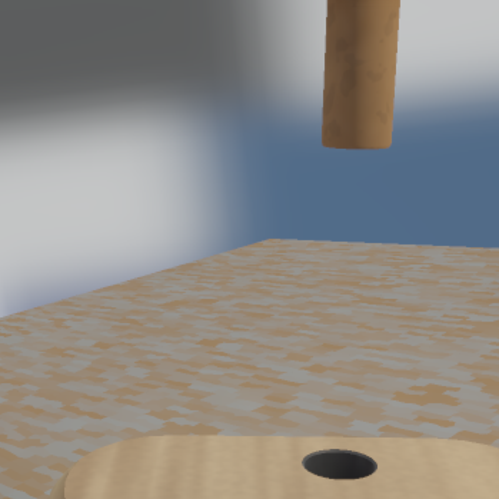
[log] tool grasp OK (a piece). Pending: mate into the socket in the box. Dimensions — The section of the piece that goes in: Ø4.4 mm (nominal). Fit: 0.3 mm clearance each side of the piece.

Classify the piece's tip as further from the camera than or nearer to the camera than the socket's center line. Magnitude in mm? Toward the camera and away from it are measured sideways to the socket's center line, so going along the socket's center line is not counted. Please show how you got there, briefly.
Leading end at (355, 146), socket at (339, 464)
Gap along the axis ≈ 22.2 mm
Pushed straight in, it lands at (339, 464)
Its miss has a component of 0.0 px further from the camera
Scale that way ≈ 5.64 px/mm
Offset = 0.0 / 5.64 = 0.0 mm
Answer: 0.0 mm
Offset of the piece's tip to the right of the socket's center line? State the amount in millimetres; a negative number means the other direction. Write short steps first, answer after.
Leading end at (355, 146), socket at (339, 464)
Gap along the axis ≈ 22.2 mm
Pushed straight in, it lands at (339, 464)
Its miss has a component of 0.0 px to the right
Scale that way ≈ 14.05 px/mm
Offset = 0.0 / 14.05 = 0.0 mm
Answer: 0.0
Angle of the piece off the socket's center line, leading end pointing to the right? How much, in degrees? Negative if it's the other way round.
0
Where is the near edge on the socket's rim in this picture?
(338, 478)
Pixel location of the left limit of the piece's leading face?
(321, 145)
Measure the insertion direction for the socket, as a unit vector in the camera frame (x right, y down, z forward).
[-0.01, 0.94, 0.33]
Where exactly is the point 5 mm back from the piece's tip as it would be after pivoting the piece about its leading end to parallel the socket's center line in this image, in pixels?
(360, 63)
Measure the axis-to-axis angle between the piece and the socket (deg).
0 deg
